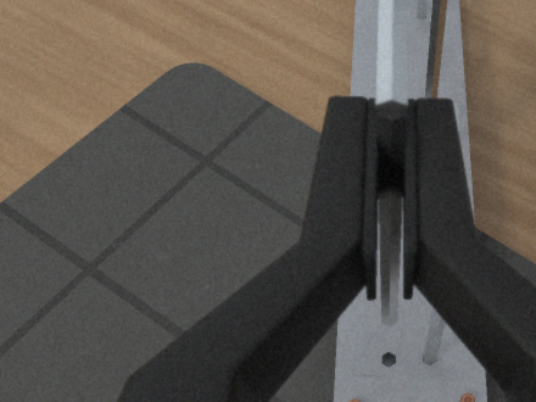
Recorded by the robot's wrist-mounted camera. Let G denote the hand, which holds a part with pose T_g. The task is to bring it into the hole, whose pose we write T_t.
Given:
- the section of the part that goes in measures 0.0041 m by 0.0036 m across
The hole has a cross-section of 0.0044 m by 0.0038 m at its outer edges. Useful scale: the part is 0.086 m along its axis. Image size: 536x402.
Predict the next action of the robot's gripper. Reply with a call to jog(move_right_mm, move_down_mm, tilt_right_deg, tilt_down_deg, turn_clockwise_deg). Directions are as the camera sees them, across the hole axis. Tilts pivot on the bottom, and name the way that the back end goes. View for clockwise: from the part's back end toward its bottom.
jog(-0.1, 0.0, 0, 0, 0)
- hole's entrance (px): (388, 359)
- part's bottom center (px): (389, 318)
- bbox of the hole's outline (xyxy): [381, 351, 395, 367]
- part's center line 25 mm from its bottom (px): (389, 278)
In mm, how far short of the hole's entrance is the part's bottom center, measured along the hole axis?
Can't tell exactly when looking along the axis: roughly 20 to 39 mm. A side view would help.
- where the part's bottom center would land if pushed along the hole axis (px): (389, 359)
